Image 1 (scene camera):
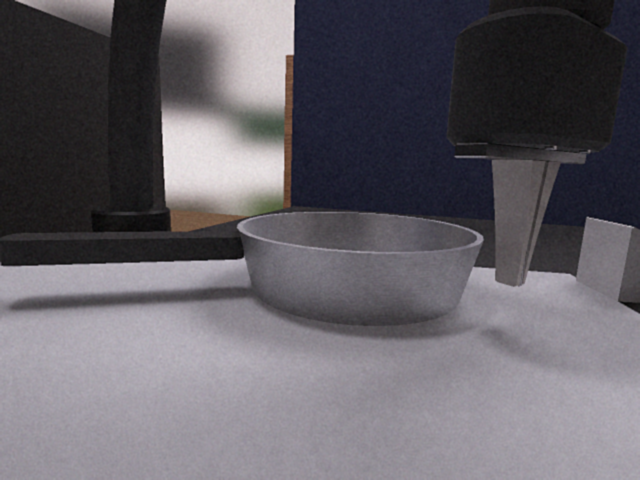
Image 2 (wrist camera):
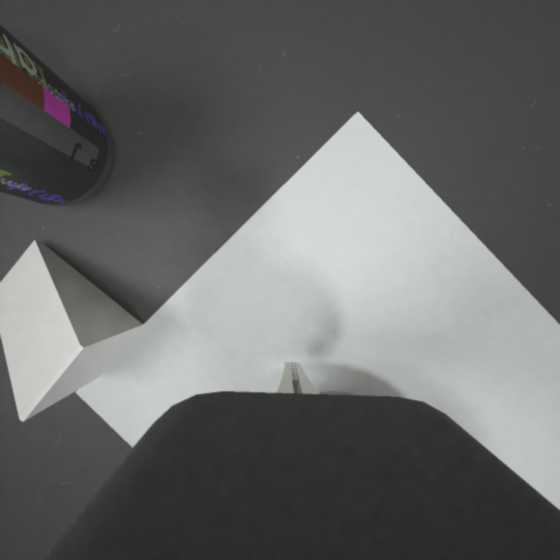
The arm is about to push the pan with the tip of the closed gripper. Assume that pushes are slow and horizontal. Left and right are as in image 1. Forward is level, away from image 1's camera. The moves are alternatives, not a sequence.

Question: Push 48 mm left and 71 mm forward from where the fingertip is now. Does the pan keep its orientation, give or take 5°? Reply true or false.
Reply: false

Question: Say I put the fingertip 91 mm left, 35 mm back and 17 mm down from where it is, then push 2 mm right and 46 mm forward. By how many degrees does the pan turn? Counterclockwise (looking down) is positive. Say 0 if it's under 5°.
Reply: 0

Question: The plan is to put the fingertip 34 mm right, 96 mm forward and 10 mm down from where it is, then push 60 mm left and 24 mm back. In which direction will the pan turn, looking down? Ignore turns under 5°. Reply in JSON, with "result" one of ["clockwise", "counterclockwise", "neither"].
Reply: {"result": "neither"}

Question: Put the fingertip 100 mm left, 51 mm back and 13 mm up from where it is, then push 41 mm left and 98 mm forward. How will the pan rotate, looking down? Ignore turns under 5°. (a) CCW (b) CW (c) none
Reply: b

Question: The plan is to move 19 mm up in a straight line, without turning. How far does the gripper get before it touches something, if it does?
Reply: All the way

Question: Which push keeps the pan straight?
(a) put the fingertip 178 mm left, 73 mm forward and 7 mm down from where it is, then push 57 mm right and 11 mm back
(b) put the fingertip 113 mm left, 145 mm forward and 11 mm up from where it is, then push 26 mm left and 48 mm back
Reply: (a)

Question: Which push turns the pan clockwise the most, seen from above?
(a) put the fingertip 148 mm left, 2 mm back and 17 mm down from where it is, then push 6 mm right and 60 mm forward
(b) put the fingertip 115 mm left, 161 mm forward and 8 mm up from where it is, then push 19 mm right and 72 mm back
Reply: (a)

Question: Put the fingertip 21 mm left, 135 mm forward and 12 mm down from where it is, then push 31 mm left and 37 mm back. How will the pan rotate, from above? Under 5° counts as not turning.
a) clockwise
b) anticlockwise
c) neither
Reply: c

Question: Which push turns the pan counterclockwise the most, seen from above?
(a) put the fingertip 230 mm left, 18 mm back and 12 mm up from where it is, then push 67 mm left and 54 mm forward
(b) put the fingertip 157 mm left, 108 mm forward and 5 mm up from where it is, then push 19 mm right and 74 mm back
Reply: (b)

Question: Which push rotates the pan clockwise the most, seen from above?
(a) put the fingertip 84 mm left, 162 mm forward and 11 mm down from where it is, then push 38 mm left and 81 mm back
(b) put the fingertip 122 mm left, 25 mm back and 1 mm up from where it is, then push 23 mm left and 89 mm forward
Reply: (b)

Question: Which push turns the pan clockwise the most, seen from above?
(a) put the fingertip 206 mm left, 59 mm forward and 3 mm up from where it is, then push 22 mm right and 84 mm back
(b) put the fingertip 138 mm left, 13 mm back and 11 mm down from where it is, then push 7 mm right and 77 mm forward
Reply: (b)
